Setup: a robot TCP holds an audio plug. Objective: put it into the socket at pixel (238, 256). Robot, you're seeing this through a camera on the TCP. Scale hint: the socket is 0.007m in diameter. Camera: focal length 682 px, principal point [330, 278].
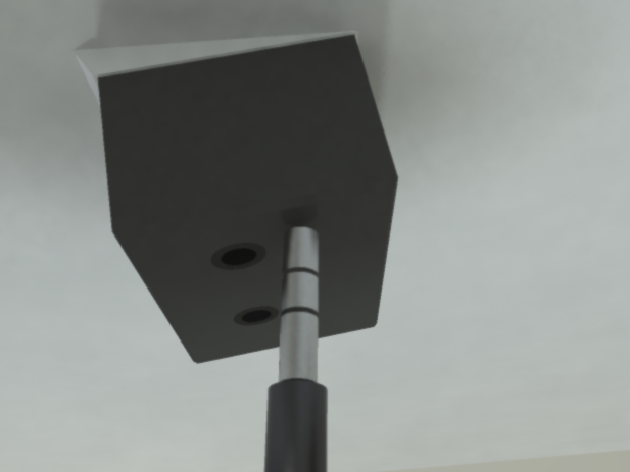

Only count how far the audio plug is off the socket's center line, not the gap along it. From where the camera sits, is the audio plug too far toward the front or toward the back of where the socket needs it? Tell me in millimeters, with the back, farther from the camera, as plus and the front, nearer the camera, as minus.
-9.2 mm
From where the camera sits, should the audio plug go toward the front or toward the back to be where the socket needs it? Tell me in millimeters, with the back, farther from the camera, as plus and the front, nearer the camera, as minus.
+9.2 mm
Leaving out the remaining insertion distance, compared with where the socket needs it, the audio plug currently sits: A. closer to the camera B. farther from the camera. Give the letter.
A
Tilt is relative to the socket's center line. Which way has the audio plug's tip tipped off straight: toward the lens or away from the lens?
Away from the lens, by 3.6°.
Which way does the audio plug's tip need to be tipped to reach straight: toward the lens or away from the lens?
Toward the lens, by 3.6°.
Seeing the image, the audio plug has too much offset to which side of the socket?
The right
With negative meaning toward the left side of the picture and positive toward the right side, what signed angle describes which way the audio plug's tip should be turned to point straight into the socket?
-12.1°
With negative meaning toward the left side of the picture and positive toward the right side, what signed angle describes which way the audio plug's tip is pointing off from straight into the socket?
+12.1°
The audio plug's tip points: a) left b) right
b
